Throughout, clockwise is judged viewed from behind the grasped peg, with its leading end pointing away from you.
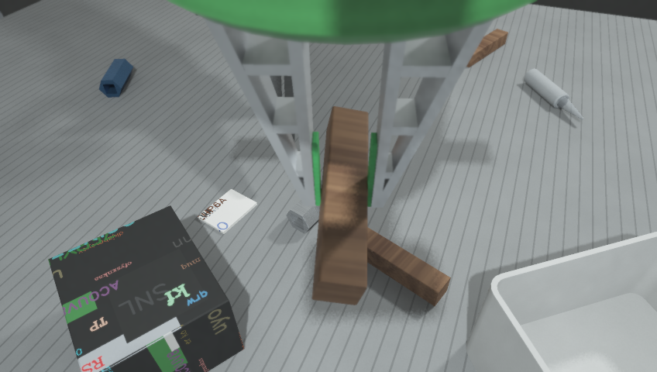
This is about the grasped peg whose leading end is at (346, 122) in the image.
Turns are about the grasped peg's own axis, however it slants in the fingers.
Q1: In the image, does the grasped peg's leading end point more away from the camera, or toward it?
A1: Away
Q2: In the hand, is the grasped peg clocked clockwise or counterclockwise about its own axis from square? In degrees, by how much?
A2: 11° clockwise
